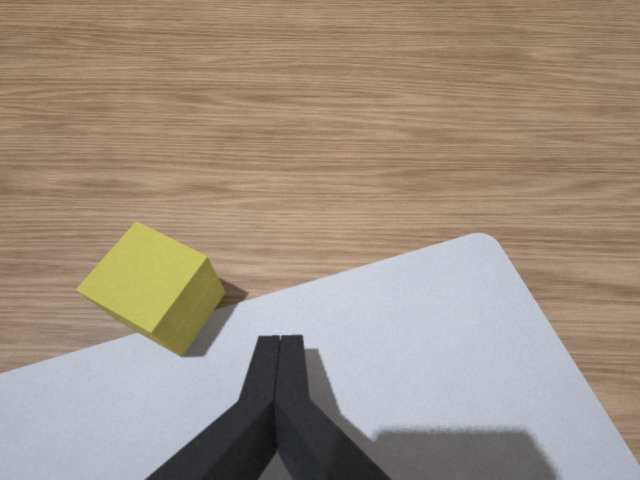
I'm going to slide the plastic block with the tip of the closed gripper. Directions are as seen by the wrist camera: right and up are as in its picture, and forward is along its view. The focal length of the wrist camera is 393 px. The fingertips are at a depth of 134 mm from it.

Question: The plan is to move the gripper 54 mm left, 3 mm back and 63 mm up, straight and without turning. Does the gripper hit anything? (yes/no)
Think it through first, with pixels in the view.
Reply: Path of the gripper's tip: (281, 359) to (119, 171)
Height above the table: 11 mm to 44 mm
After 30 mm, a finger hits the plastic block at (199, 268).
Answer: yes

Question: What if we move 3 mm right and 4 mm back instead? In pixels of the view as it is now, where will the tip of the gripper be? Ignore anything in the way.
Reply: (288, 362)
